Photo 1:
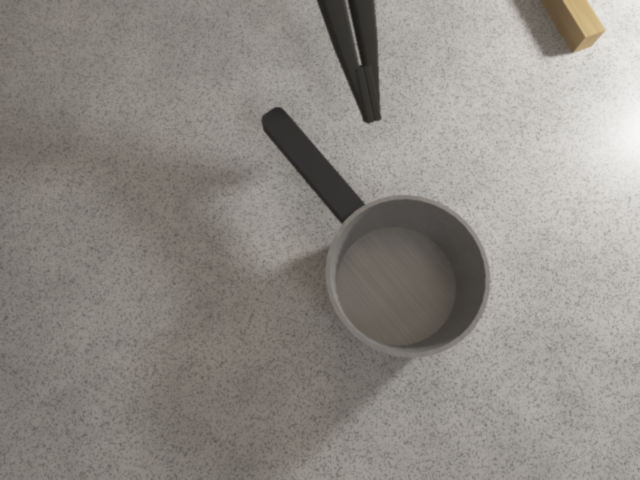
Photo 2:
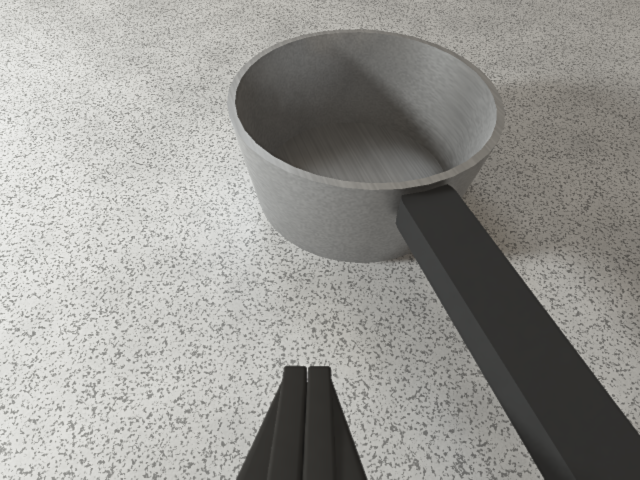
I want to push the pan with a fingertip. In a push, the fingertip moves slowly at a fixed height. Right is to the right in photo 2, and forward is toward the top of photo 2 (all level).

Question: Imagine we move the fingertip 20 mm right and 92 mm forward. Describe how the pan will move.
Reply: It slides along with almost no turn.

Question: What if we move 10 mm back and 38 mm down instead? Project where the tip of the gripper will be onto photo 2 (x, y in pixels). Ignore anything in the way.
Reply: (308, 455)

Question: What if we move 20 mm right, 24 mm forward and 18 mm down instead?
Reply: (367, 334)
